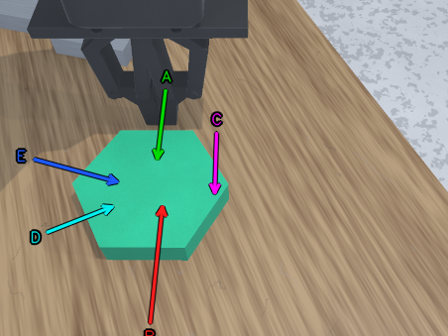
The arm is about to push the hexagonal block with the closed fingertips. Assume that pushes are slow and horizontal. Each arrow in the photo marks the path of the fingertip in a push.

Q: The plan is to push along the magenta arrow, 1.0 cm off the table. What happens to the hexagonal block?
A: It slides, and turns clockwise by about 20° (seen from above).
